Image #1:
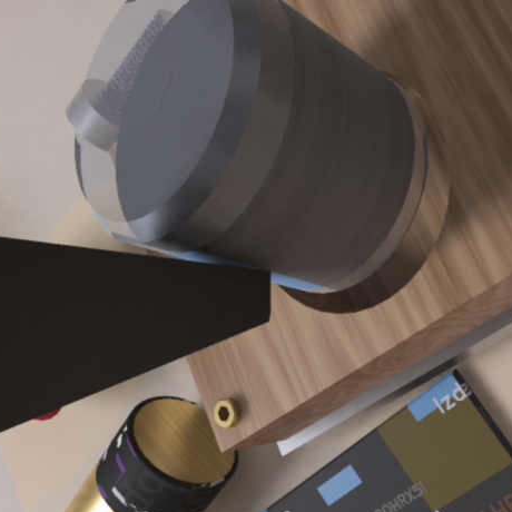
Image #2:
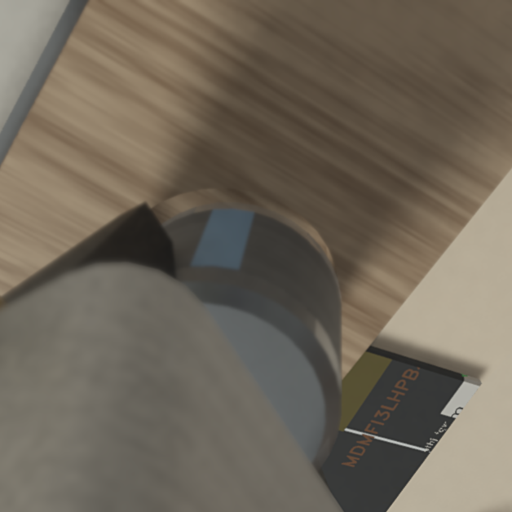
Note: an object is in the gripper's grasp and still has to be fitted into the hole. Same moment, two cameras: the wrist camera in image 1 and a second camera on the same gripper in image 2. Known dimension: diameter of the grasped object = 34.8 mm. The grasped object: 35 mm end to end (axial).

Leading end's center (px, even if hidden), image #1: [343, 186]
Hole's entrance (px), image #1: [341, 191]
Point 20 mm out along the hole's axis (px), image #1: [255, 166]
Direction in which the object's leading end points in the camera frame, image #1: [0.58, 0.14, 0.80]
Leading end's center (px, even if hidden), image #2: [233, 301]
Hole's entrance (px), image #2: [219, 300]
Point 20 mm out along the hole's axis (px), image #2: [224, 365]
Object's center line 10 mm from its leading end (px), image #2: [226, 328]
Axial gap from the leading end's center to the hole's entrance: 2.8 mm
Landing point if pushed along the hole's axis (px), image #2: [232, 293]
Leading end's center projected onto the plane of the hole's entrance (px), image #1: [354, 189]
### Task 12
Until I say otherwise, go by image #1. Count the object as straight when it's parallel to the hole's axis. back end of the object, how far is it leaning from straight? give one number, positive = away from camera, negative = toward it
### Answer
+8°
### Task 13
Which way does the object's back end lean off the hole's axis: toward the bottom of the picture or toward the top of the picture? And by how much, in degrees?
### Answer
Up, 6°
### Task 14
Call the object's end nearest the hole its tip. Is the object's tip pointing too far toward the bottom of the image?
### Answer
Yes
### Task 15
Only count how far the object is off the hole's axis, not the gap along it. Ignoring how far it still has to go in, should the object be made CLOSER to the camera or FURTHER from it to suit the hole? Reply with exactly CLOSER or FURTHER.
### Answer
FURTHER
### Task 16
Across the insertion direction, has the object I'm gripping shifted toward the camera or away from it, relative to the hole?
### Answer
It has shifted toward the camera.
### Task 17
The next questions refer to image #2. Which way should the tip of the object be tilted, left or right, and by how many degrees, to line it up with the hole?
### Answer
Left, 9 degrees
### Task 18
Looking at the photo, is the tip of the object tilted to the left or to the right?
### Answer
To the right.
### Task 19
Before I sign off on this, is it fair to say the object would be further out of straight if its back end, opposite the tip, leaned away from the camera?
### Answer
No
